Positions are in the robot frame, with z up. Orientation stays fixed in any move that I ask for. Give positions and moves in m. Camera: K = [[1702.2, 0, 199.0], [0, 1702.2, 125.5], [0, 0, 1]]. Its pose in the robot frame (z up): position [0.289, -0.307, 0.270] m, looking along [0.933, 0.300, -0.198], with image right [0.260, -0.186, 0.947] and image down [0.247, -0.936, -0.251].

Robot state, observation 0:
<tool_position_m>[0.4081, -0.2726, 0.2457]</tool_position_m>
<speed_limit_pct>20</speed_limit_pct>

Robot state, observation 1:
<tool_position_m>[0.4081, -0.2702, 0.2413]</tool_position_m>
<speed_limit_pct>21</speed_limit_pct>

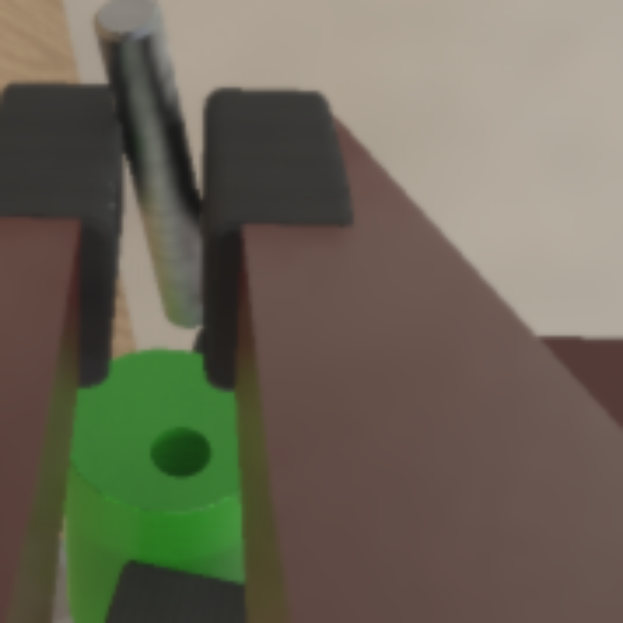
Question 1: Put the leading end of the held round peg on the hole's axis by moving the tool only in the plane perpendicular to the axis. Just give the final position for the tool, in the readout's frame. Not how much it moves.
[0.4052, -0.2745, 0.2406]
